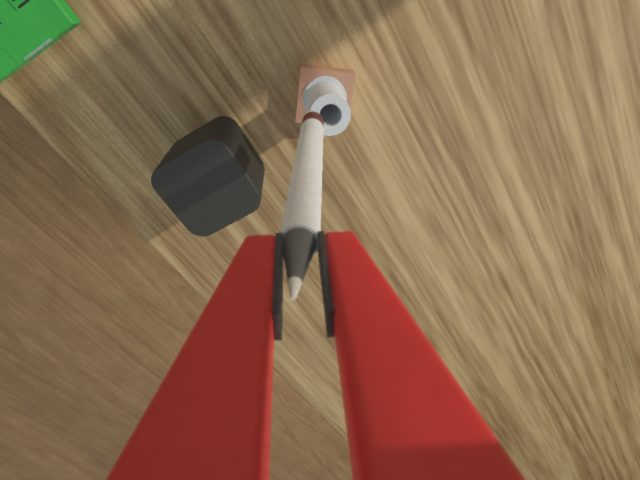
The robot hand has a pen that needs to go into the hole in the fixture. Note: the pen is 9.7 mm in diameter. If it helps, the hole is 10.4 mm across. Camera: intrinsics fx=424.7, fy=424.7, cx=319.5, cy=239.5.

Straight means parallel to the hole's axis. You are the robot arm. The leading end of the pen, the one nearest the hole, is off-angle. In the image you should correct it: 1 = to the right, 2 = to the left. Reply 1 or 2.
2

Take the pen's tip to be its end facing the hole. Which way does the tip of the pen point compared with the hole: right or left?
Right

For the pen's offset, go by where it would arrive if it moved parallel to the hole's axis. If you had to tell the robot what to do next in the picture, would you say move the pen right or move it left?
I'd say move it right.

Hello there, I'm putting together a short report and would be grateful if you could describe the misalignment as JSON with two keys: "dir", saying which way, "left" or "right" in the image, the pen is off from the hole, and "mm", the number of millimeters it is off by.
{"dir": "left", "mm": 8.8}

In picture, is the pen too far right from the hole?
No
